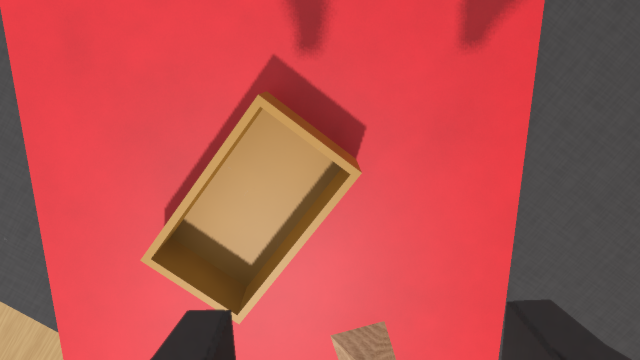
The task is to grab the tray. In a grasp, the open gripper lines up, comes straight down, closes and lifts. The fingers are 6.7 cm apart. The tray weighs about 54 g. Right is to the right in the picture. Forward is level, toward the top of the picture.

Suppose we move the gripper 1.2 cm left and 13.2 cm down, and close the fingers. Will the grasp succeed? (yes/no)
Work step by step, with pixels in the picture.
Open fingertips: [259, 193] and [380, 189]
Their height above the table: 1.3 cm
Way in: clear.
The fingers overlap it by 2.1 cm from their tips.
Width at the pads: 1.9 cm
Once gripped, the pads press on it head-on.
Weight: about 54 g
Center of mass: [254, 205], 4.4 cm horizontally from the middle of where it's gripped
The pads can hold that.
Answer: yes

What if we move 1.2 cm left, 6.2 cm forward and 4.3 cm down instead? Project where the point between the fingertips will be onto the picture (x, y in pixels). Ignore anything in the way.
[321, 81]

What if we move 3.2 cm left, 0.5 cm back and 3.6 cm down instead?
[260, 287]

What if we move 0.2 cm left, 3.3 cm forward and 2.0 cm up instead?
[374, 250]
